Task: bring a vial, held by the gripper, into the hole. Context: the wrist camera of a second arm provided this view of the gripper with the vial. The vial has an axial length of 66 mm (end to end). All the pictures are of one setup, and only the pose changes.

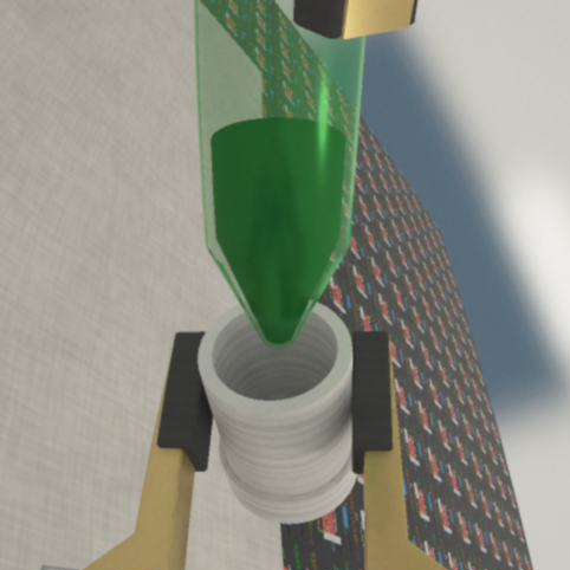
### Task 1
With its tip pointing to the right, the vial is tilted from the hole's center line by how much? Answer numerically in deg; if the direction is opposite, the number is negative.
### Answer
-5
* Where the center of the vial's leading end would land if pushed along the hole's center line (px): (281, 355)

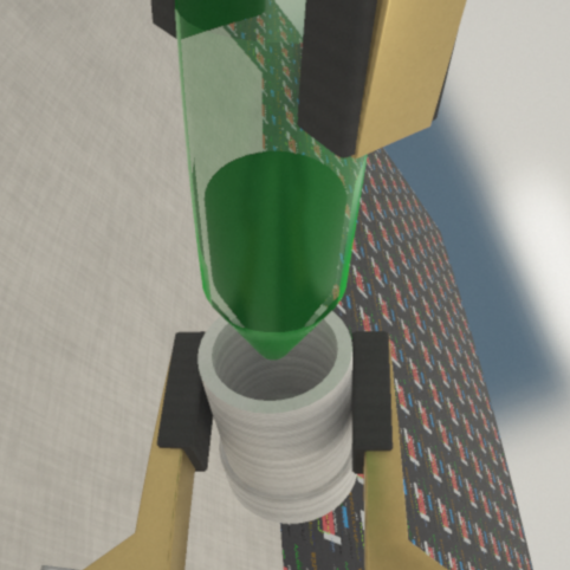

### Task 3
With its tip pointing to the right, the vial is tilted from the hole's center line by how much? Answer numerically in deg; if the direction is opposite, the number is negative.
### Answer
-5
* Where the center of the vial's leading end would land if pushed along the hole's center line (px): (273, 349)

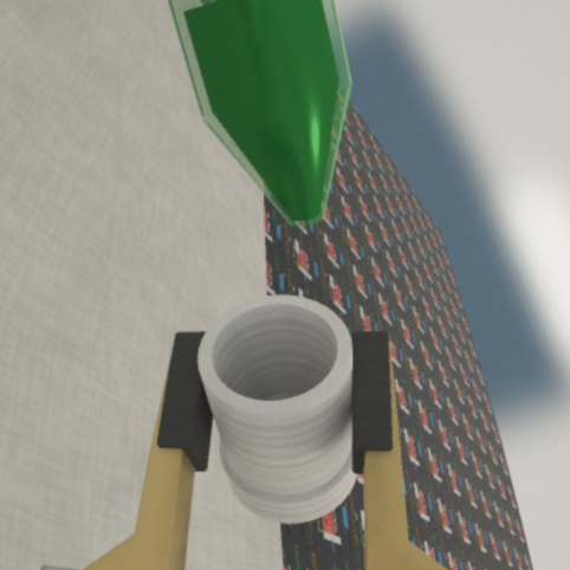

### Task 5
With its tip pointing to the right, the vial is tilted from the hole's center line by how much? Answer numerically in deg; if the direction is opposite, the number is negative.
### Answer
9
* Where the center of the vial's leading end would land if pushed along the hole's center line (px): (313, 323)
